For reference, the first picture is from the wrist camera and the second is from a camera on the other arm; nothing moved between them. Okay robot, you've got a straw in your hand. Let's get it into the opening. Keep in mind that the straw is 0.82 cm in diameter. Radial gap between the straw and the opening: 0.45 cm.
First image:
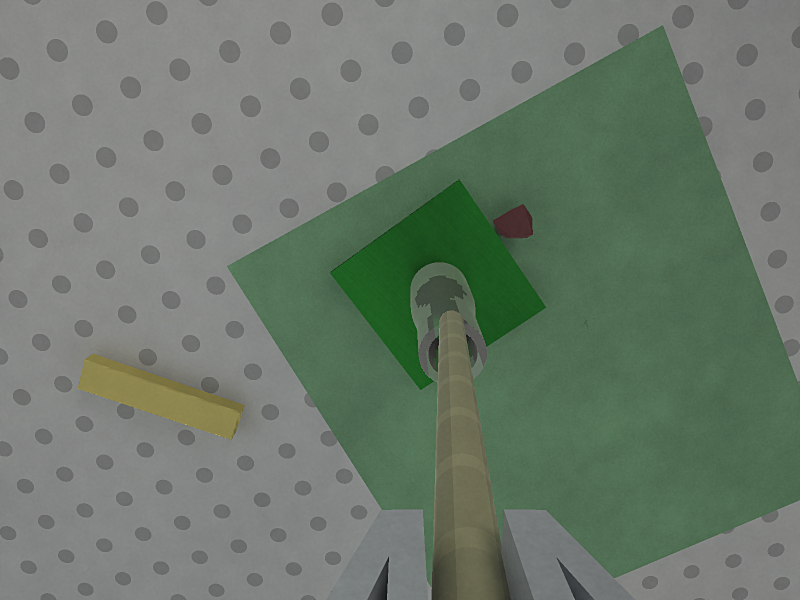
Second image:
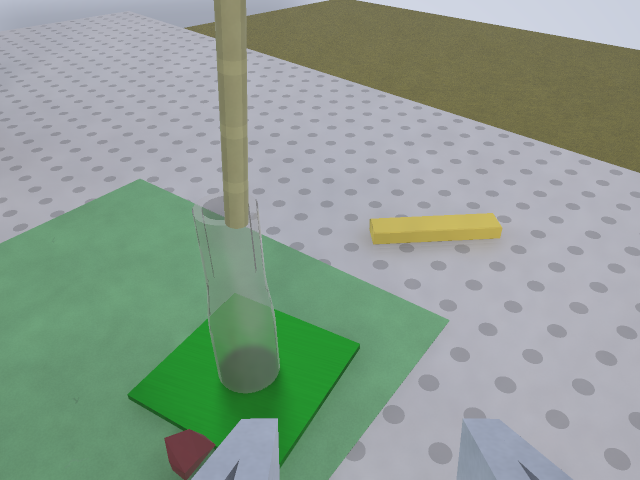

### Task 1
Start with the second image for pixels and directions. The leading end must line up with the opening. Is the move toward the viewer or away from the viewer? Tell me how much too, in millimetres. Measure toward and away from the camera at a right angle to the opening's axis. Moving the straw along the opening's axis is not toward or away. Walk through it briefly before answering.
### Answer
The second image: leading end at [236, 221], opening at [225, 207]
The first image: leading end at [451, 322], opening at [452, 354]
Let g be the gap along the axis, d the offset away from the second image's camera, and s the offset to the right in the second image
s ≈ 3.3 mm
In the second image it looks -5.4 mm out along the axis: 0.86 g + 0.51 d - 0.01 s = -5.4
In the first image it looks -10.8 mm out along the axis: 0.37 g + 0.85 d - 0.39 s = -10.8
Solving: g = 0.5 mm, d = -11.4 mm
Answer: away, 11.4 mm
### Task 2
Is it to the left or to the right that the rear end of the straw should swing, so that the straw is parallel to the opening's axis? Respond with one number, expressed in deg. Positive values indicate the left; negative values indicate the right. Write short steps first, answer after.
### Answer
Leading end at [236, 221]
50 mm back along its center line: [232, 81]
If it were straight, that would be at [217, 77]
The difference has a component of 14.2 px to the right
At about 3.52 px/mm, that's 14.2 / 3.52 = 4.0 mm
Its rear end leans asin(4.0 / 50) = 5° that way, so its leading end points to the left
Answer: 5
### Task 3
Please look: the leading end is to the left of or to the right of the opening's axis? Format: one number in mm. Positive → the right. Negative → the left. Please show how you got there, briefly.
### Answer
Leading end at [236, 221], opening at [225, 207]
Gap along the axis ≈ 0.6 mm
Pushed straight in, it lands at [236, 223]
Its miss has a component of 9.2 px to the right
Scale that way ≈ 2.83 px/mm
Offset = 9.2 / 2.83 = 3.3 mm
Answer: 3.3
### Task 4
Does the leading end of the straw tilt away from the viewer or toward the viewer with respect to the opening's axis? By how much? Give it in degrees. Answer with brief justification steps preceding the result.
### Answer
If it were straight, the straw would be seen about 57° from end-on
It's seen about 53° from end-on
Its rear end leans 57 - 53 = 4° toward the viewer, so its leading end points away from the viewer
Answer: away, 4 degrees
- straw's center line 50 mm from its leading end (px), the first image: [454, 363]
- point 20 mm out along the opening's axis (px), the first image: [457, 377]
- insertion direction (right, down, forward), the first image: [0.00, -0.27, 0.96]
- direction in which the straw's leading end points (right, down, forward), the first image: [0.06, -0.18, 0.98]
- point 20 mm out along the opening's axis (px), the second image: [218, 157]
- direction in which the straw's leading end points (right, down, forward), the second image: [-0.08, 0.77, 0.63]
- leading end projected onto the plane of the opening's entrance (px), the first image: [451, 321]
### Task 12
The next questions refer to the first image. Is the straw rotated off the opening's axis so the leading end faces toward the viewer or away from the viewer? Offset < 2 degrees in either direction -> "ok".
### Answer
away
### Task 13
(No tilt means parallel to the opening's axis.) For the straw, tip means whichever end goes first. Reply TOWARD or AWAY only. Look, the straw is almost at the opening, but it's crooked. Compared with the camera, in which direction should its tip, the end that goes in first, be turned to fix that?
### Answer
TOWARD
